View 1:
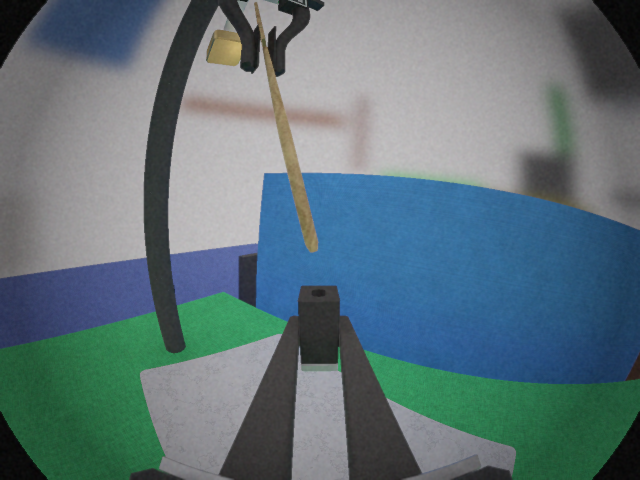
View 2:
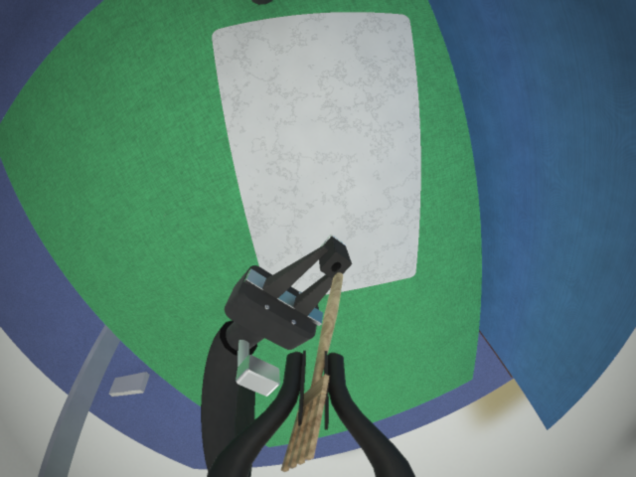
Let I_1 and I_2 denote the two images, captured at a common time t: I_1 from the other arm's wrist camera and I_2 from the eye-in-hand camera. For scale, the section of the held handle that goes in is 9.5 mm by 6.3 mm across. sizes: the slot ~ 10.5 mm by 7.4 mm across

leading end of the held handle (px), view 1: (313,250)
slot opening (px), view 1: (318,292)
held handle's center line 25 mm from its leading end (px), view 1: (300,200)
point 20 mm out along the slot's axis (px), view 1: (318,253)
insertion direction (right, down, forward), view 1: [0.00, 0.99, 0.13]
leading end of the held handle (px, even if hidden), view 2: (338,275)
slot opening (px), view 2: (336,267)
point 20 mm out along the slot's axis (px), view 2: (338,279)
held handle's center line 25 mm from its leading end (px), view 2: (335,290)
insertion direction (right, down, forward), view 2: [-0.05, -0.39, 0.92]
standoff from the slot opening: 20.7 mm
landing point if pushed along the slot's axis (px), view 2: (335,263)
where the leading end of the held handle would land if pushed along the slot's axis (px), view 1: (314,291)
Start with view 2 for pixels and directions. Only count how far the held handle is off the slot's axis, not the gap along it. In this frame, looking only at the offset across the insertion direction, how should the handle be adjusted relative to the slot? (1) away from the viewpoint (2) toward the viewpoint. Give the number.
1
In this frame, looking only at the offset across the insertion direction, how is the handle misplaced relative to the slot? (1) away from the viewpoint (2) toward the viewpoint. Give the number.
2
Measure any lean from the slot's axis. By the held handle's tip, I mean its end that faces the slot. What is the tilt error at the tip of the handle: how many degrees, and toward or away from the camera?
10° away from the camera
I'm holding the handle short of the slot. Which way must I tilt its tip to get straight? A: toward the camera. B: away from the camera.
A
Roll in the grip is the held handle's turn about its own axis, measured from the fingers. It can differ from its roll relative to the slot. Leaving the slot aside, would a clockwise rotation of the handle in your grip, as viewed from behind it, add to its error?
Yes
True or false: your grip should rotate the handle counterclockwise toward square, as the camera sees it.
True
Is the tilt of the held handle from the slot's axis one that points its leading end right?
yes
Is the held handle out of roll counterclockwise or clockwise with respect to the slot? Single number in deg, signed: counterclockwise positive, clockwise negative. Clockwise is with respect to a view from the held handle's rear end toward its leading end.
7
